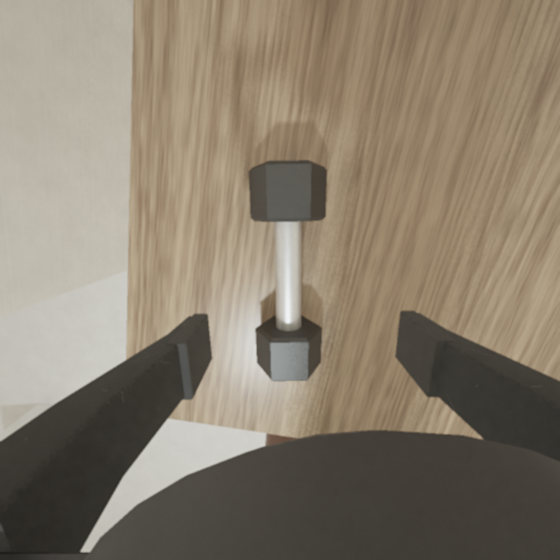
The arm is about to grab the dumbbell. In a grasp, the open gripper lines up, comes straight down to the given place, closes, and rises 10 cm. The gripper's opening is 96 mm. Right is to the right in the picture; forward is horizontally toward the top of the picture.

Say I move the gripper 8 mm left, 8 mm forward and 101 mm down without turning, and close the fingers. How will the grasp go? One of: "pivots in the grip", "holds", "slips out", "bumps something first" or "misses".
slips out
